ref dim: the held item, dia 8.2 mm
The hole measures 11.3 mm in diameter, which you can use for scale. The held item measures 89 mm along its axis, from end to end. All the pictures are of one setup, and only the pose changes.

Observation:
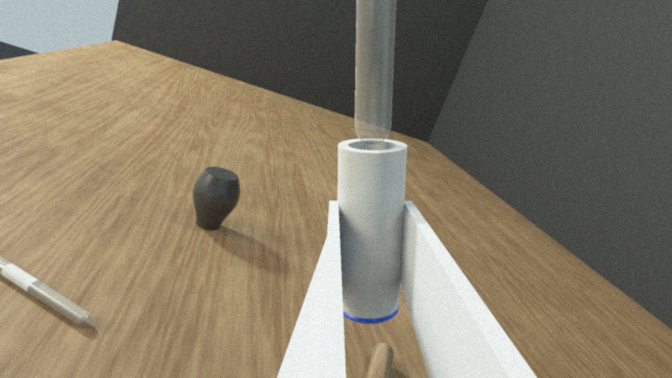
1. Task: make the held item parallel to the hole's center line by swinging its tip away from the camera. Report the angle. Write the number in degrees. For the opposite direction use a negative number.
0
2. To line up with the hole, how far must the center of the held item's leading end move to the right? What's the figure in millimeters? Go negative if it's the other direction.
0.0
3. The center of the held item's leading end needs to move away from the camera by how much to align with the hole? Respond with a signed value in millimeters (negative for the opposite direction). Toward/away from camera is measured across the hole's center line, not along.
0.0
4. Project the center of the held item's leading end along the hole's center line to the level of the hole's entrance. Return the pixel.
x=372, y=145
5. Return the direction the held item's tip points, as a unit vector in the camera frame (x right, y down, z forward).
[0.00, 0.95, 0.31]

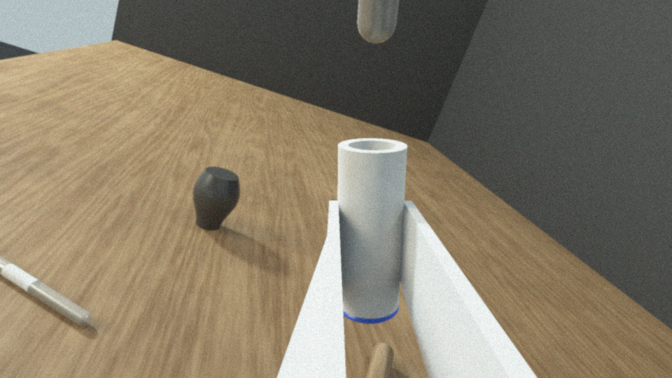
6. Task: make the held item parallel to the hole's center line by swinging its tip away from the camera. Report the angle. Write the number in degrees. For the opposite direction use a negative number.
-16
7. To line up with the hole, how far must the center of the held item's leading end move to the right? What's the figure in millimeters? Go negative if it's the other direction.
0.0
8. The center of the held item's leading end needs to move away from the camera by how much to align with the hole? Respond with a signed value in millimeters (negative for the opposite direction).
-0.8
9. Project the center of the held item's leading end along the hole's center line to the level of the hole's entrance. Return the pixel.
x=372, y=144
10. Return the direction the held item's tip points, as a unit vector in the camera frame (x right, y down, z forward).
[-0.04, 0.82, 0.57]

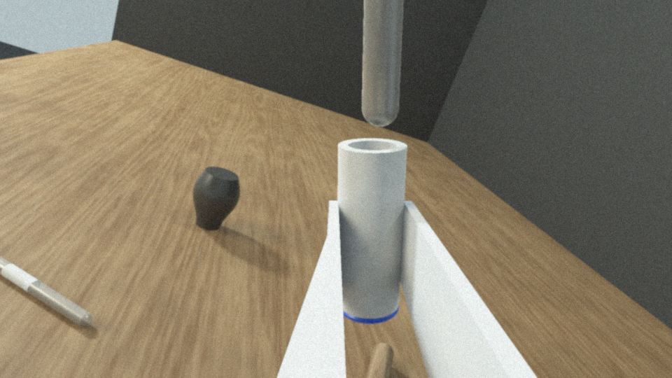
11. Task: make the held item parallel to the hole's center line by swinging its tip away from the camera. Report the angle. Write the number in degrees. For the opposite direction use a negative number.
0
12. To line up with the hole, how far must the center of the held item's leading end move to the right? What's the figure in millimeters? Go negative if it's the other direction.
-1.5
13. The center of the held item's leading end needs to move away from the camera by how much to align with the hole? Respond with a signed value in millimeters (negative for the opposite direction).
-0.2
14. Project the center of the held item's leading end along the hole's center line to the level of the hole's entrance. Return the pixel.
x=379, y=145
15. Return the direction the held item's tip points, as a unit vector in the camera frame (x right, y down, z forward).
[0.00, 0.95, 0.31]

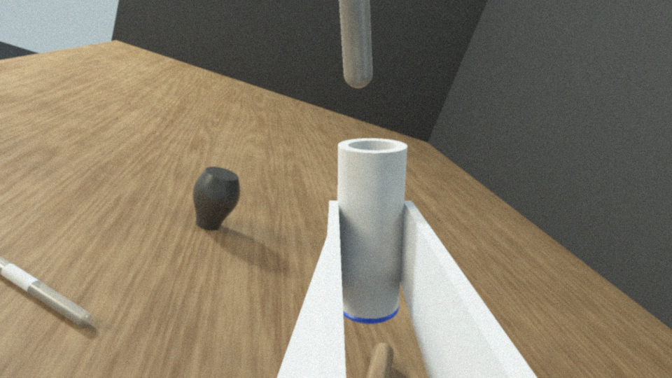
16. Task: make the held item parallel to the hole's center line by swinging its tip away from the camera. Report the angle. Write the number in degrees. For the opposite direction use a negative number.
-4
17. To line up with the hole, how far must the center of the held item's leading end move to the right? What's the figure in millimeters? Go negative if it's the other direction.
3.8
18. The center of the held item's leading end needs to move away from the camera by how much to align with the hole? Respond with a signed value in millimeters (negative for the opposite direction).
-31.7
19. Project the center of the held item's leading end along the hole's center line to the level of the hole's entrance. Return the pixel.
x=358, y=123
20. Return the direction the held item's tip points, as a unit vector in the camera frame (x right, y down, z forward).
[0.07, 0.93, 0.37]

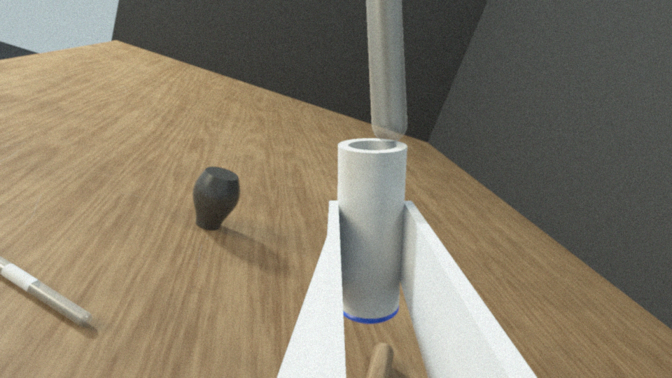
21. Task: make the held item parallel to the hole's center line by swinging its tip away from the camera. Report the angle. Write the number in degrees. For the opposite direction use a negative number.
20
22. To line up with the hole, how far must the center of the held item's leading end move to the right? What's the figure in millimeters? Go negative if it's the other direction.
-4.1
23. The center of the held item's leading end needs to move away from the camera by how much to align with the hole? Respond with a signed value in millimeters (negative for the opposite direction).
-2.2
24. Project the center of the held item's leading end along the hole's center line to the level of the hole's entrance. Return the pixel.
x=390, y=143
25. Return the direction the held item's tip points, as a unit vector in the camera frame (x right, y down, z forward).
[0.04, 1.00, -0.03]

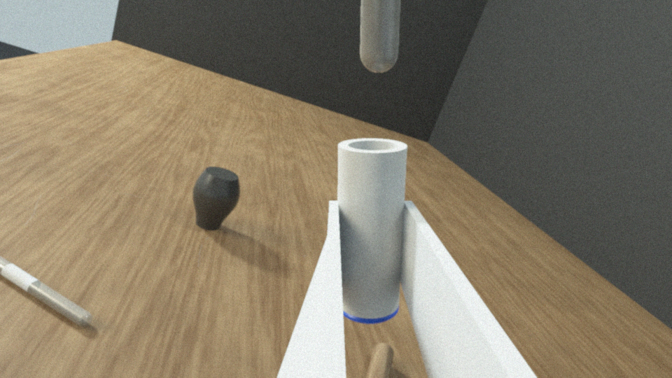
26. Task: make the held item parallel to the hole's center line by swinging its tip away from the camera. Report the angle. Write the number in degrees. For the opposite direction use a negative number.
0
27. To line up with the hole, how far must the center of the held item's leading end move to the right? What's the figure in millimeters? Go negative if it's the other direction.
-0.9
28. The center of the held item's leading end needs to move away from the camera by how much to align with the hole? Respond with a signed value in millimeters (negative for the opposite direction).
-0.2
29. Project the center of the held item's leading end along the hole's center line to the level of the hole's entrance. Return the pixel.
x=376, y=145
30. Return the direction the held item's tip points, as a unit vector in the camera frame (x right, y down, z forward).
[0.00, 0.95, 0.31]

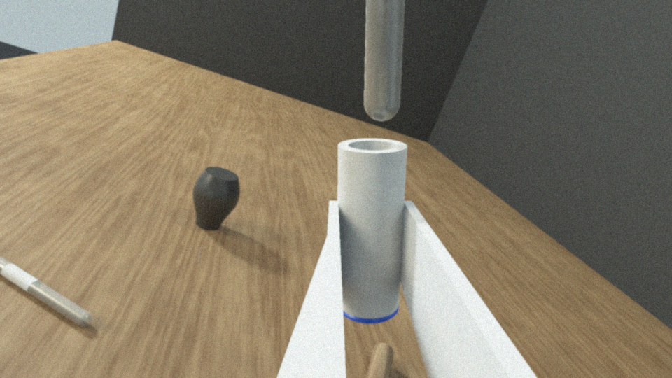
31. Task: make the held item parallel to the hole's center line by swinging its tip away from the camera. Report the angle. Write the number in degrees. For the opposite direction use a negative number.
0
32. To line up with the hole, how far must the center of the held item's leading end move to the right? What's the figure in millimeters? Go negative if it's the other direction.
-1.9
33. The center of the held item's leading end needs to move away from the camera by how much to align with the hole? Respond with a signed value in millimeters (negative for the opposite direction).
-3.2
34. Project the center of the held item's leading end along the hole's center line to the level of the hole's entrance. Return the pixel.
x=380, y=142
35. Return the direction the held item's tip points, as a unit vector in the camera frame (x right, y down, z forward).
[0.00, 0.95, 0.31]

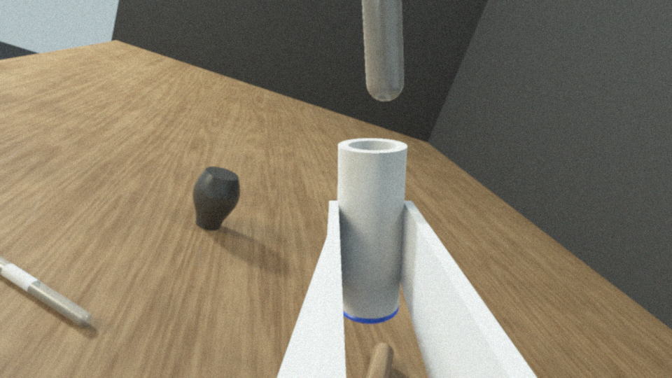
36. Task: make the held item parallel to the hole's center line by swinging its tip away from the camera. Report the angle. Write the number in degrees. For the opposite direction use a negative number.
3
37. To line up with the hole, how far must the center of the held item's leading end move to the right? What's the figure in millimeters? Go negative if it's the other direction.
-2.7
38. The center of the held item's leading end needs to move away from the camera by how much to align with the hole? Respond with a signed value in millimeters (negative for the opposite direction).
0.6
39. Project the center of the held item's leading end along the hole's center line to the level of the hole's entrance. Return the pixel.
x=384, y=145
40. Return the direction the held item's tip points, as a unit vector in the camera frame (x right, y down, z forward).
[0.07, 0.96, 0.26]
